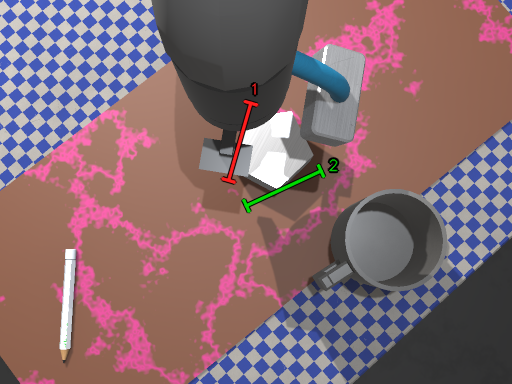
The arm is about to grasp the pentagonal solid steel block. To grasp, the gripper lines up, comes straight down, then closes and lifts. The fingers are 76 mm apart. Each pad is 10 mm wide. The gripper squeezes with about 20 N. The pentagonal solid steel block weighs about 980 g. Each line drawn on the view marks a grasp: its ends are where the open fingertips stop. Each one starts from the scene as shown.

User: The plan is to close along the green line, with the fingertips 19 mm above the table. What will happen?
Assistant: It slips out as the fingers close.

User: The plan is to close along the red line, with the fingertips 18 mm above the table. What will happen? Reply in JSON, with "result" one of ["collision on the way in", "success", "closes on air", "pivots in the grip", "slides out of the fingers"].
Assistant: {"result": "slides out of the fingers"}
